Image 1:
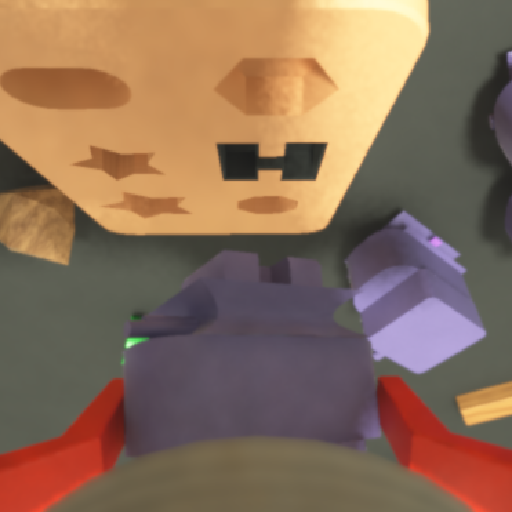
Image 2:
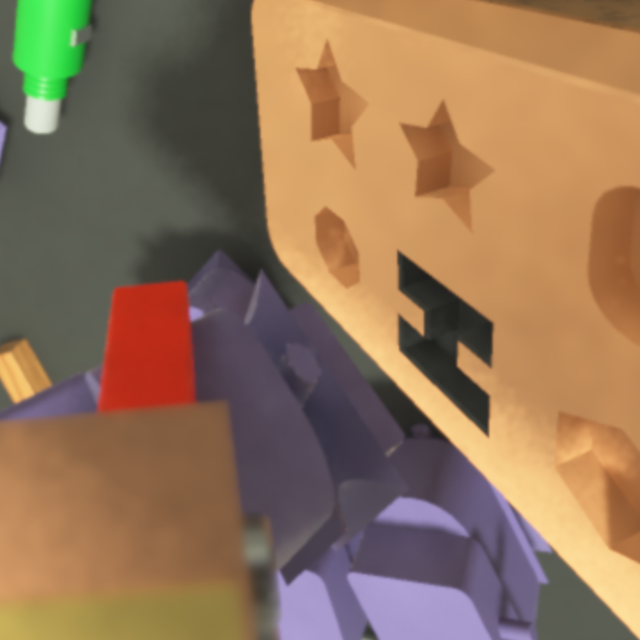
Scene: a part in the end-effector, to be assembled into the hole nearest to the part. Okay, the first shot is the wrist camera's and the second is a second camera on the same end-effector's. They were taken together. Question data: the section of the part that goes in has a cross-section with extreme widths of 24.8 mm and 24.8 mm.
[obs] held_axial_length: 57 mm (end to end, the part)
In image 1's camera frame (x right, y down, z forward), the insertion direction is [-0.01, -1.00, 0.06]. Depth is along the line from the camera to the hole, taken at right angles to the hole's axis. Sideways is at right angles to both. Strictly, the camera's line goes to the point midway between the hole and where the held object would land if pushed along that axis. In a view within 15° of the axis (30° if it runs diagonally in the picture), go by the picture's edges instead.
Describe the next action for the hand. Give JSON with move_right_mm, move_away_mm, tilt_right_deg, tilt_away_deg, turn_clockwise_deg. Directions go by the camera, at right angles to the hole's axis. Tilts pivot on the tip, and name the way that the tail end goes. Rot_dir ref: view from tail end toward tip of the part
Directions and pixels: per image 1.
{"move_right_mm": 6.0, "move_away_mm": 8.6, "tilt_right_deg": -3, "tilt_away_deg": 7, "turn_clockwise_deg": -28}
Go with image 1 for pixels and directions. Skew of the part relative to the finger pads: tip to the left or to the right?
left
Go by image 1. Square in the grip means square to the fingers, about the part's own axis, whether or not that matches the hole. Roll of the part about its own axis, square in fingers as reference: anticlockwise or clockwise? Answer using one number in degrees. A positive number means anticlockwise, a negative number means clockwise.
-28
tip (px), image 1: (248, 270)
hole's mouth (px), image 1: (270, 163)
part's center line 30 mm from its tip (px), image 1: (256, 395)
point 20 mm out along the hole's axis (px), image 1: (271, 239)
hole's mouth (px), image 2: (440, 338)
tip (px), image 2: (337, 392)
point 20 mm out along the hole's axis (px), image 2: (356, 370)
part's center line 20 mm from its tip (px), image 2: (242, 447)
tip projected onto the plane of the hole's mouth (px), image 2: (472, 339)
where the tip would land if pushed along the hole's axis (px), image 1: (246, 150)
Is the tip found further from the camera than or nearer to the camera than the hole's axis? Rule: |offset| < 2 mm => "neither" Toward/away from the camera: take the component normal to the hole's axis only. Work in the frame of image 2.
nearer
